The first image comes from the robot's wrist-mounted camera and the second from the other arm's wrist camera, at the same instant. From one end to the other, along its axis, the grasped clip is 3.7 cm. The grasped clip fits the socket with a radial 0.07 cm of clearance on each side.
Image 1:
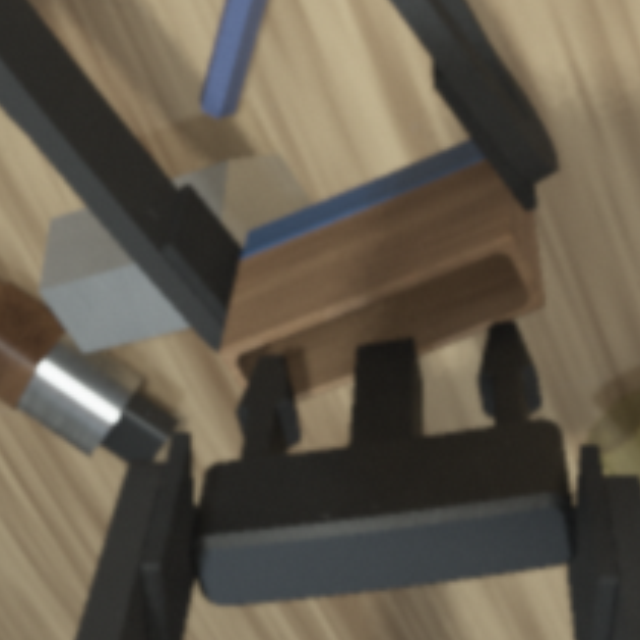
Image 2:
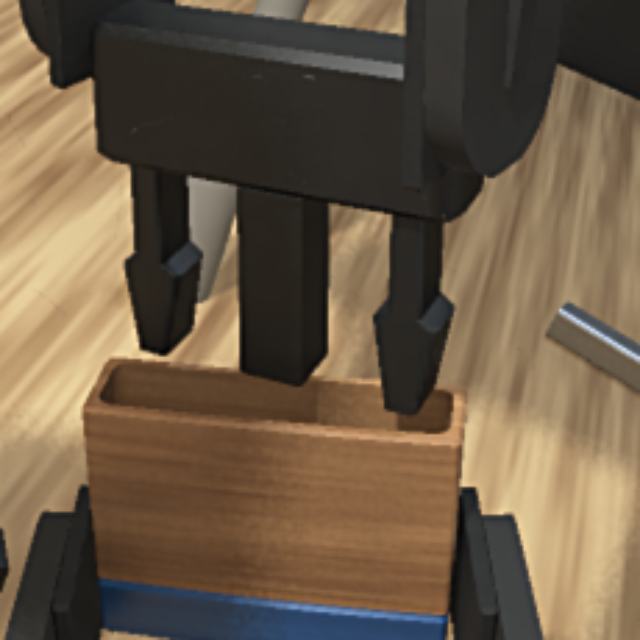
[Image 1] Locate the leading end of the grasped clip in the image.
[390, 362]
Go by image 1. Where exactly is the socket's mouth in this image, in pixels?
[380, 331]
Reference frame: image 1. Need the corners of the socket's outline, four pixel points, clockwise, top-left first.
[230, 357], [506, 248], [534, 303], [262, 408]
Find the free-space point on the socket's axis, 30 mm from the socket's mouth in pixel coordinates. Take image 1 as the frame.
[372, 481]
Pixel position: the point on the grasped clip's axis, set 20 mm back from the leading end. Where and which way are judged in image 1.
[386, 459]
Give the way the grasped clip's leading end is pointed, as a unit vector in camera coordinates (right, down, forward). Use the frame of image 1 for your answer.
[0.03, -0.29, 0.96]
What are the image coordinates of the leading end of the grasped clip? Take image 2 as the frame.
[284, 367]
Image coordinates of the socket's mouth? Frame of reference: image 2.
[276, 398]
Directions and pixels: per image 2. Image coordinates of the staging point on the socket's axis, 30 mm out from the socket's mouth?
[274, 134]
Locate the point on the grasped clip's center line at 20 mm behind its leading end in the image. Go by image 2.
[283, 197]
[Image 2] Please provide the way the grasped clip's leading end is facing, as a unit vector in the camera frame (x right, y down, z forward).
[0.01, 0.94, 0.33]
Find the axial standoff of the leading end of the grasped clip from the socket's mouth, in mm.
1.7
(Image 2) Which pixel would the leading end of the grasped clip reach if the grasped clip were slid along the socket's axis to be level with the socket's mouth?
[284, 380]
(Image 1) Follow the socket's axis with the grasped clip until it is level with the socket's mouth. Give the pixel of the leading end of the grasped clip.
[390, 354]
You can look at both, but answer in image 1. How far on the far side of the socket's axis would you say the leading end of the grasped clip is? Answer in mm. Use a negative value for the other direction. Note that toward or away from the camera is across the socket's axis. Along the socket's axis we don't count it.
3.2
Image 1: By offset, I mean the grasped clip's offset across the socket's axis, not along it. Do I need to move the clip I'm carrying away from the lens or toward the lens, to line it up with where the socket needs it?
I need to move it toward the lens.
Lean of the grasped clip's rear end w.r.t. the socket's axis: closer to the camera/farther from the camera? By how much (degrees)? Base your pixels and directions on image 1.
0.0°
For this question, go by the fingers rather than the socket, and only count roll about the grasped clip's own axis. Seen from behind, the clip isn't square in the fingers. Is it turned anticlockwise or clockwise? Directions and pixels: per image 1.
anticlockwise
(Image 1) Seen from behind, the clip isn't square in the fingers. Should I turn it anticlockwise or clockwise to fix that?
clockwise
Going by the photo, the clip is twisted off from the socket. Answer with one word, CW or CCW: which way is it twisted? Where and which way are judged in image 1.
CW
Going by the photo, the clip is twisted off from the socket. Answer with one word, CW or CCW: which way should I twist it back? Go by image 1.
CCW
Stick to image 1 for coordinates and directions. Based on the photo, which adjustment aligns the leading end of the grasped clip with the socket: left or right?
Left
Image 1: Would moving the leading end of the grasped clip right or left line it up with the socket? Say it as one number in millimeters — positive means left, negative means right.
1.4
